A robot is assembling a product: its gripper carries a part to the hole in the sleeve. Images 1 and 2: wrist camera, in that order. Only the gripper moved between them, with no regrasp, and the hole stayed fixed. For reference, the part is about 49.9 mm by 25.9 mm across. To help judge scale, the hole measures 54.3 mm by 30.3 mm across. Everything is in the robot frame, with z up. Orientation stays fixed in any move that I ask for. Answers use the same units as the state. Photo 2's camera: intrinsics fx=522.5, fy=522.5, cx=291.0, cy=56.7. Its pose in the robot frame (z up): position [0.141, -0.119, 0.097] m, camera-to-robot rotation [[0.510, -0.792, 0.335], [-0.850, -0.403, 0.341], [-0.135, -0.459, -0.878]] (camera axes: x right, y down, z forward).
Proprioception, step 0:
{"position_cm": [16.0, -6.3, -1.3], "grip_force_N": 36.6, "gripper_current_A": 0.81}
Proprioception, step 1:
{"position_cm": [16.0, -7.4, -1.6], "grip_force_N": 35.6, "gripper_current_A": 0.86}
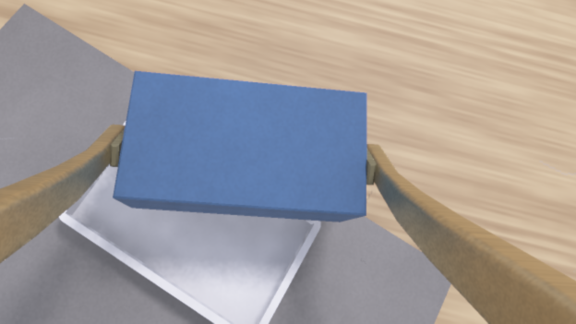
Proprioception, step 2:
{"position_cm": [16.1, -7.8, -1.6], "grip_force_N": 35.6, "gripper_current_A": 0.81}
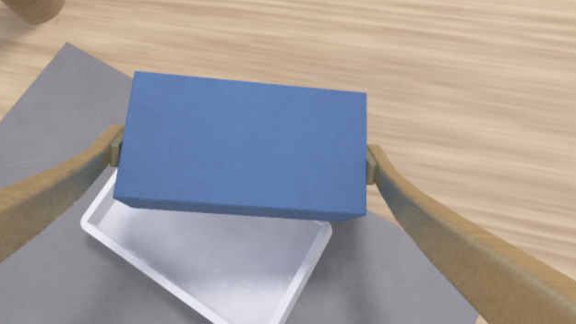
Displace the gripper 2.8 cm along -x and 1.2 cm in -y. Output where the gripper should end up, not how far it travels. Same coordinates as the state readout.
[13.3, -9.0, -1.6]
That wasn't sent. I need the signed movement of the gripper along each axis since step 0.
[0.1, -1.5, -0.3]
